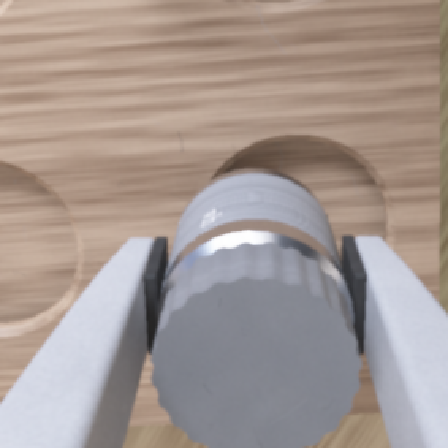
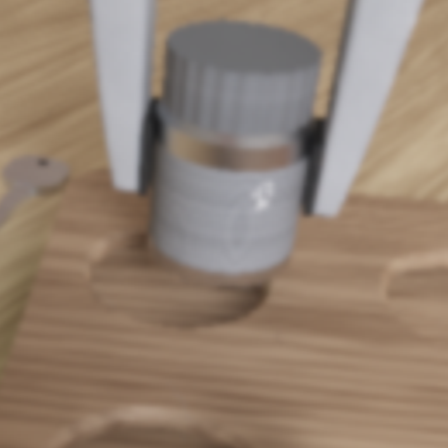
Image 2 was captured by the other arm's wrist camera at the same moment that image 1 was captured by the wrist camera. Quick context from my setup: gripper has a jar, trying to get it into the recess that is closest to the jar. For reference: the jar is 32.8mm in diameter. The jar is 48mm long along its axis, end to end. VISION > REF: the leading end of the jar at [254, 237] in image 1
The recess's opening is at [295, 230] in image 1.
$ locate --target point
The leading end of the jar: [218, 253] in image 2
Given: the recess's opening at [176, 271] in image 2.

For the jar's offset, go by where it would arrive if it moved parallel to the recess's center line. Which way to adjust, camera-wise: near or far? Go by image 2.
Far.
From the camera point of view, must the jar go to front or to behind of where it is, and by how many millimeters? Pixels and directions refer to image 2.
To behind, 2.0 mm
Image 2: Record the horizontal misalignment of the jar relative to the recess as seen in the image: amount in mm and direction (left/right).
9.2 mm right
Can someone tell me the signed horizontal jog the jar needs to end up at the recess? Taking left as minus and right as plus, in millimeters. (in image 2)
-9.2 mm
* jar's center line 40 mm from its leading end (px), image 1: [255, 341]
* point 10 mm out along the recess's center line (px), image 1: [298, 249]
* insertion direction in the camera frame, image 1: [0.03, -0.28, 0.96]
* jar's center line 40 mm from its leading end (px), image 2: [239, 85]
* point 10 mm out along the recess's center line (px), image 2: [180, 235]
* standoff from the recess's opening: 7.3 mm
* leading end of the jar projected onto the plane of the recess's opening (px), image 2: [215, 280]
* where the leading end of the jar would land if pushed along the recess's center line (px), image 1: [254, 224]
